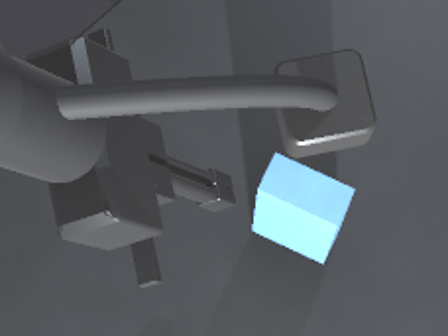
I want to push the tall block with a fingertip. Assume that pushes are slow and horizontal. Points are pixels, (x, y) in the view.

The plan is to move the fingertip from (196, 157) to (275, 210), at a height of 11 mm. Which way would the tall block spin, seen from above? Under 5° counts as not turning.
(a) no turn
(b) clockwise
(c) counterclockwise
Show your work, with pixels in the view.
In the view, it goes mostly right.
The center of mass is at (300, 211). Projected to the push's height, it's at (296, 226).
The push's line passes through the center of mass.
Pushing right, through the center of mass, slides it with almost no turn.
Answer: a
